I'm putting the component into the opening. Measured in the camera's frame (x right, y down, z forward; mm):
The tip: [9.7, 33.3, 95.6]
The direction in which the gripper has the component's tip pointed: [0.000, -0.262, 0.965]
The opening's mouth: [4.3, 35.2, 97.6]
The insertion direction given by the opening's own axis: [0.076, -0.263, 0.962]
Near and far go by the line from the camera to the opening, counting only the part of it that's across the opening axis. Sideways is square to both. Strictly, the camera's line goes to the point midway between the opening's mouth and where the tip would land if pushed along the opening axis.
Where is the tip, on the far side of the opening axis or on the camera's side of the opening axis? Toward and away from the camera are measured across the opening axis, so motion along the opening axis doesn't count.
camera's side

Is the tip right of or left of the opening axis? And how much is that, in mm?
right, 5.6 mm

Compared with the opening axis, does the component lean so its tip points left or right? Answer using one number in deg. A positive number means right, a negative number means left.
-4
